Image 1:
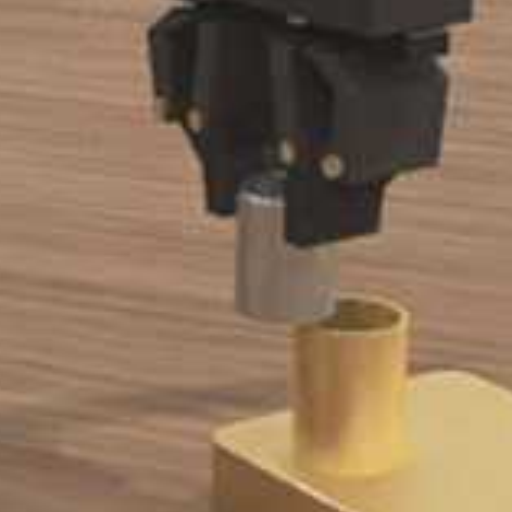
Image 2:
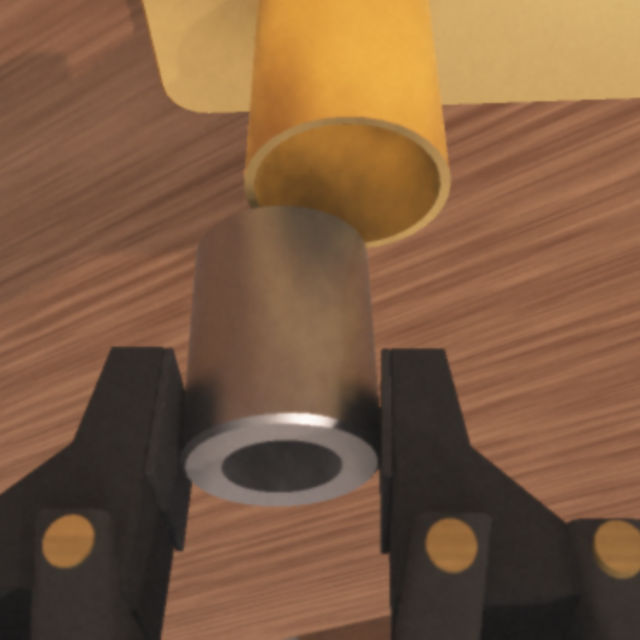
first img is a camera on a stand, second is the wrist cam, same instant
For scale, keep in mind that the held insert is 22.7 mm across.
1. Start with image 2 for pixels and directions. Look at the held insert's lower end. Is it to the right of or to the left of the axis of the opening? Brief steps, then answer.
Leading end at [282, 259], opening at [347, 188]
Gap along the axis ≈ 1.8 mm
Pushed straight in, it lands at [282, 249]
Its miss has a component of 64.3 px to the left
Scale that way ≈ 7.77 px/mm
Offset = 64.3 / 7.77 = 8.3 mm
=> Left

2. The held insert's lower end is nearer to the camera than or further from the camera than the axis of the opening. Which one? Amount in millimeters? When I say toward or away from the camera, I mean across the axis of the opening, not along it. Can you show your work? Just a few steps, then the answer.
Image 2: leading end at [282, 259], opening at [347, 188]
Image 1: leading end at [283, 306], opening at [350, 315]
Let g be the gap along the axis, d the offset away from image 2's camera, and s the offset to the right in image 2
s ≈ -8.3 mm
In image 2 it looks 9.2 mm out along the axis: 0.77 g + 0.64 d + 0.03 s = 9.2
In image 1 it looks 1.4 mm out along the axis: 0.94 g - 0.2 d - 0.27 s = 1.4
Solving: g = 1.8 mm, d = 12.6 mm
=> Further, 12.6 mm

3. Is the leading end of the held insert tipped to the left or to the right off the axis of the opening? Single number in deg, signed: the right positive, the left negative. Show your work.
Leading end at [282, 259]
20 mm back along its center line: [282, 399]
If it were straight, that would be at [276, 399]
The difference has a component of 5.4 px to the right
At about 8.53 px/mm, that's 5.4 / 8.53 = 0.6 mm
Its rear end leans asin(0.6 / 20) = 2° that way, so its leading end points to the left
=> -2

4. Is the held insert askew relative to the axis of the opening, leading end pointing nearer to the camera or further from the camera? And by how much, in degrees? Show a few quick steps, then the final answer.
If it were straight, the held insert would be seen about 54° from end-on
It's seen about 54° from end-on
Its rear end leans 54 - 54 = 0°
=> 0°
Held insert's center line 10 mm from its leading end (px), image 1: [285, 264]
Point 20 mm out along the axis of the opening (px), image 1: [353, 230]
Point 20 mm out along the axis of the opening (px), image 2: [350, 328]
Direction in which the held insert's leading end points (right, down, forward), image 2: [-0.05, -0.72, 0.69]
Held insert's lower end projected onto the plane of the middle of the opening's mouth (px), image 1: [283, 314]

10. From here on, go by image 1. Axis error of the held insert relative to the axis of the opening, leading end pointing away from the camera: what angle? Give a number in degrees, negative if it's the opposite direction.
1

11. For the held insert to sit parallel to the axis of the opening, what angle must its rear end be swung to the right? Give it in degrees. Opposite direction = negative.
-1
